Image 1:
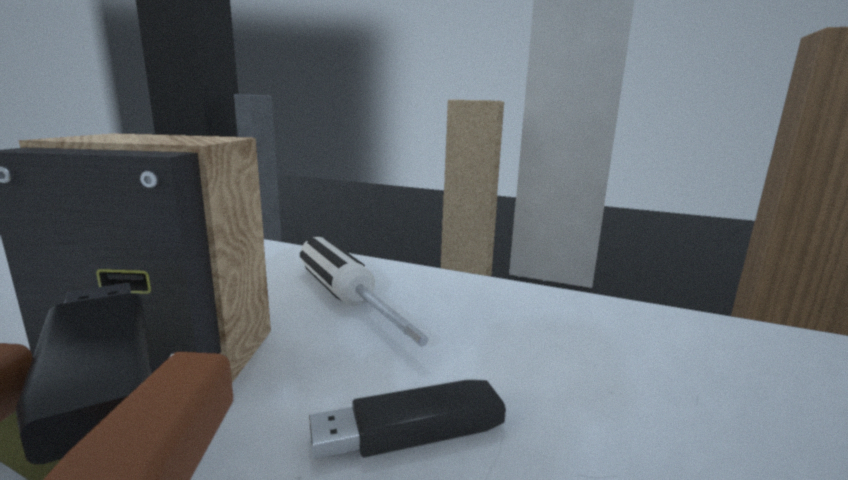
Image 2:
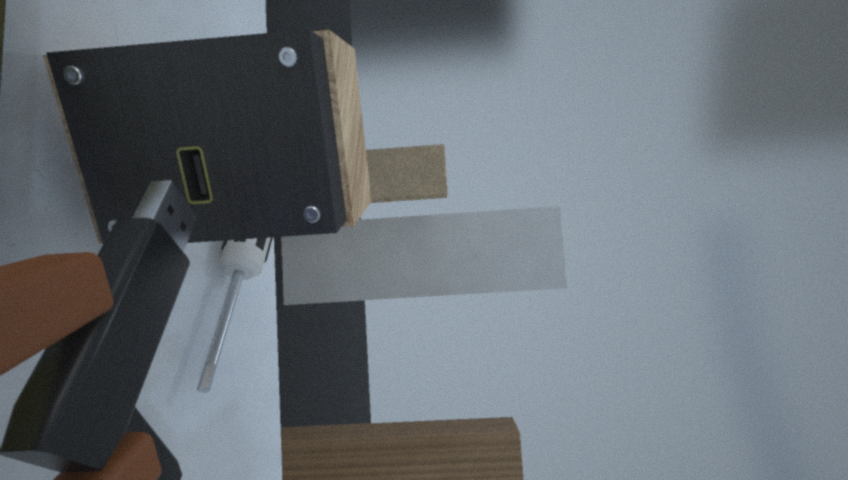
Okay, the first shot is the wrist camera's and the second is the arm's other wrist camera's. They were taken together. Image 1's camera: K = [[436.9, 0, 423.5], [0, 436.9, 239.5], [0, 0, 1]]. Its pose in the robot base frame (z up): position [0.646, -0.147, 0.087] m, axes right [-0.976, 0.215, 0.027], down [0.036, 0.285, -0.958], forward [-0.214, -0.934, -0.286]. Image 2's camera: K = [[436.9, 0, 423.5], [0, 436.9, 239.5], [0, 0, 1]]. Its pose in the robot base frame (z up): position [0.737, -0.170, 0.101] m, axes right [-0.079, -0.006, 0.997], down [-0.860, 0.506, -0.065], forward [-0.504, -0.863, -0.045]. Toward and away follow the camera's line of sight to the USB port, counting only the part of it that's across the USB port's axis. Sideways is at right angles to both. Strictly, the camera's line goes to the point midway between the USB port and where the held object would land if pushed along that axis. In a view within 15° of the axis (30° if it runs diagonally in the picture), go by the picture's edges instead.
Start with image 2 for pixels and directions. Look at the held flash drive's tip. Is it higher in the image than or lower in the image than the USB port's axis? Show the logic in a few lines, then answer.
Tip at (175, 199), USB port at (194, 175)
Gap along the axis ≈ 12.9 mm
Pushed straight in, it lands at (204, 189)
Its miss has a component of 16.4 px toward the bottom of the picture
Scale that way ≈ 4.2 px/mm
Offset = 16.4 / 4.2 = 3.9 mm
Answer: lower
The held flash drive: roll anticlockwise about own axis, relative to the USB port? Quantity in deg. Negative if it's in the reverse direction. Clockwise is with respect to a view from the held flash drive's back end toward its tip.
-1
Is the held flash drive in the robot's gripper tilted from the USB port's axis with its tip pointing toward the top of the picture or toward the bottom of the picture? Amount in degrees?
34 deg up
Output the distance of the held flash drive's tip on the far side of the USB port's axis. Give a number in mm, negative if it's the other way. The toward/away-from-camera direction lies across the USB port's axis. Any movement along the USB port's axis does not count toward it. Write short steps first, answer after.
Image 2: tip at (175, 199), USB port at (194, 175)
Image 1: tip at (100, 295), USB port at (123, 281)
Let g be the gap along the axis, d the offset away from image 2's camera, and s the offset downward in image 2
s ≈ 3.9 mm
In image 2 it looks 5.5 mm out along the axis: 0.5 g + 0.87 d - 0.03 s = 5.5
In image 1 it looks 0.3 mm across the axis (down is positive): 0.95 d + 0.3 s = 0.3
Solving: g = 12.8 mm, d = -0.9 mm
Answer: -0.9
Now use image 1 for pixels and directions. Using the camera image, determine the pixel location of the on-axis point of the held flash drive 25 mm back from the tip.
(96, 341)
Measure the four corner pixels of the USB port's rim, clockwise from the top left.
(98, 271), (145, 273), (148, 291), (102, 289)
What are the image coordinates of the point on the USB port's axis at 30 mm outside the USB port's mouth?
(22, 337)
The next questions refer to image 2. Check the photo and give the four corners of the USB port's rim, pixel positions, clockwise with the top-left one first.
(178, 150), (199, 148), (210, 200), (190, 201)
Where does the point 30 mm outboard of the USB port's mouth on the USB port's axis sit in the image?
(108, 199)
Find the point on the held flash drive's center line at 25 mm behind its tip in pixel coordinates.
(130, 297)
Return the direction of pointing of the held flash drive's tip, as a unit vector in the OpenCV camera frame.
[-0.02, -0.78, 0.62]
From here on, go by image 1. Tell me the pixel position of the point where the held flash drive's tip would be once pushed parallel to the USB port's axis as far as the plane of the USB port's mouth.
(136, 275)
